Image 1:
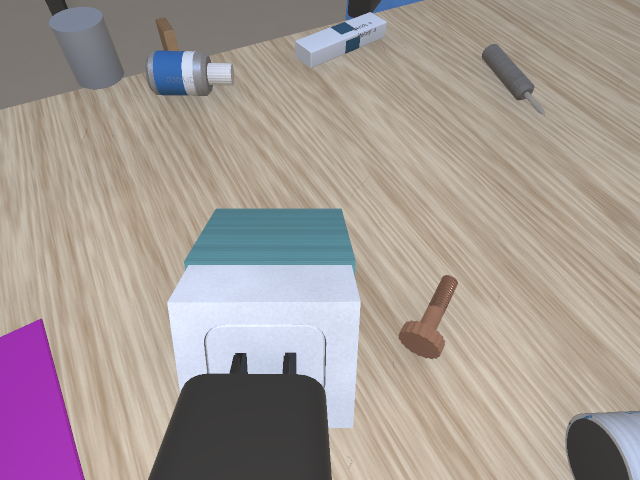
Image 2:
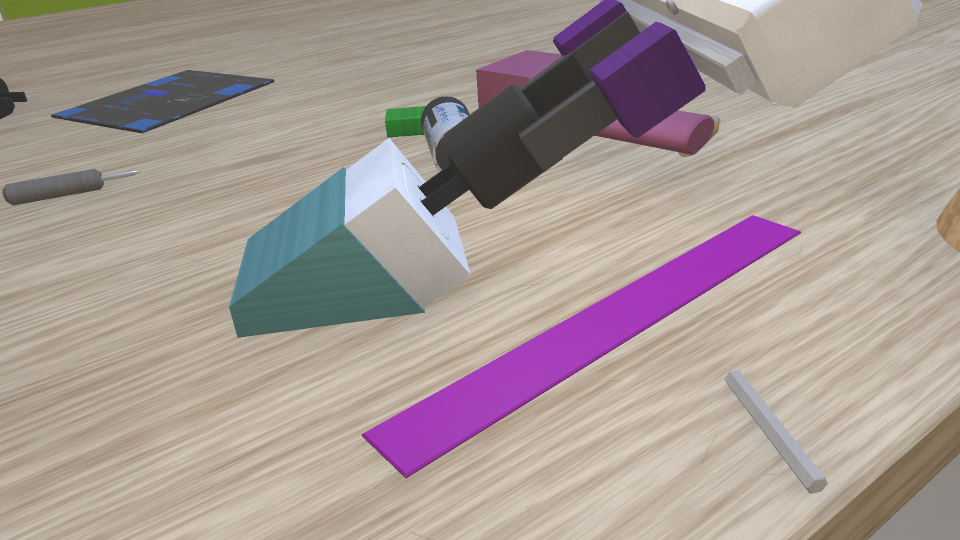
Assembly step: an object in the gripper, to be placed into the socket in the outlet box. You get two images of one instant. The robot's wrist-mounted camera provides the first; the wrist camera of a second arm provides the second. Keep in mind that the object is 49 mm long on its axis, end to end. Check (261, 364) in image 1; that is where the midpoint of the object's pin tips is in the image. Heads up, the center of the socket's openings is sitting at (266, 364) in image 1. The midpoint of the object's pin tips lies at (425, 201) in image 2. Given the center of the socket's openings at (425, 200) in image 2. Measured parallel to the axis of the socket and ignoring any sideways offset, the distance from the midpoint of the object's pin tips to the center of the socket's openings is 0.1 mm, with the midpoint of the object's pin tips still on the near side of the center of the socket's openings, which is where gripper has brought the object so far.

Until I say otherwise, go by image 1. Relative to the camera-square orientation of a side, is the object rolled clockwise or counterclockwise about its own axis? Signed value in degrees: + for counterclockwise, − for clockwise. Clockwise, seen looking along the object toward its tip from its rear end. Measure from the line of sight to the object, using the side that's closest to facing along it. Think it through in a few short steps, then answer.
Across its tip, its midline runs from (234, 364) to (289, 364)
Square to the camera, that would run from (234, 361) to (289, 367)
So it's rolled about 7° counterclockwise
Answer: 7
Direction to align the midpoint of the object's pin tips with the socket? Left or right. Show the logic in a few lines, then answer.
Tip at (261, 364), socket at (266, 364)
Gap along the axis ≈ 0.1 mm
Pushed straight in, it lands at (262, 364)
Its miss has a component of 4.3 px left
Scale that way ≈ 3.87 px/mm
Offset = 4.3 / 3.87 = 1.1 mm
Answer: right
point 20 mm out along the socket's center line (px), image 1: (258, 426)
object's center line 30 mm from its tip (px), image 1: (247, 467)
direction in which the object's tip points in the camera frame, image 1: [-0.02, -0.38, 0.93]
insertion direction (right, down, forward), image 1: [-0.02, -0.38, 0.93]
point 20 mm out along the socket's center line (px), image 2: (471, 167)
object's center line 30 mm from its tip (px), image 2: (495, 150)
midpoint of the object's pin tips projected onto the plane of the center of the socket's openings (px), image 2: (425, 201)
